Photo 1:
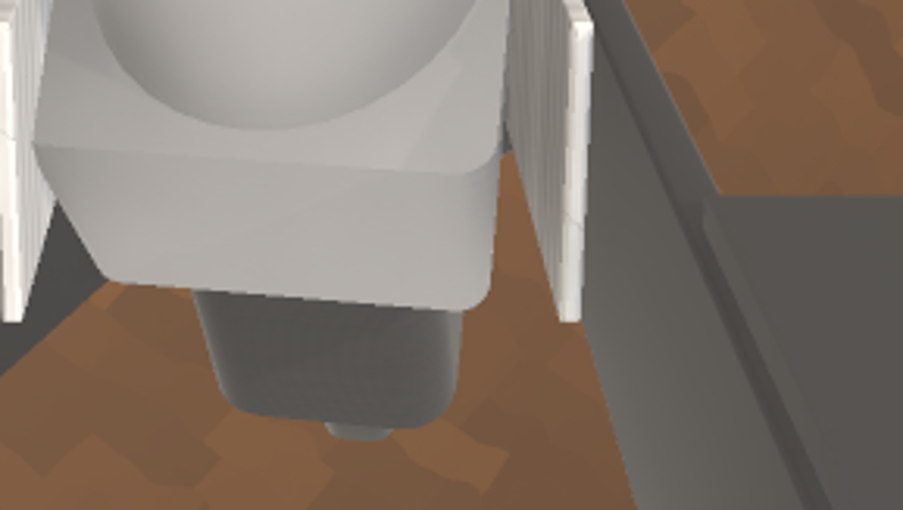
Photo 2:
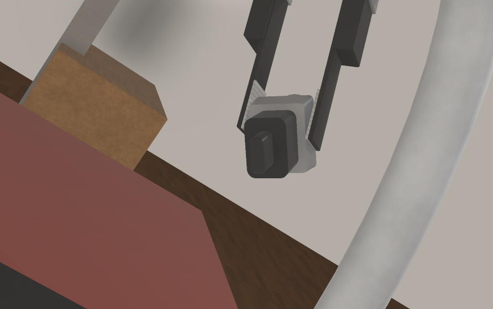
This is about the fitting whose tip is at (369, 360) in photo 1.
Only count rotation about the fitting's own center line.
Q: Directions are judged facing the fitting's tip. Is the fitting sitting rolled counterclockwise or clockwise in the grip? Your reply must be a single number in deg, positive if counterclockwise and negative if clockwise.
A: 9
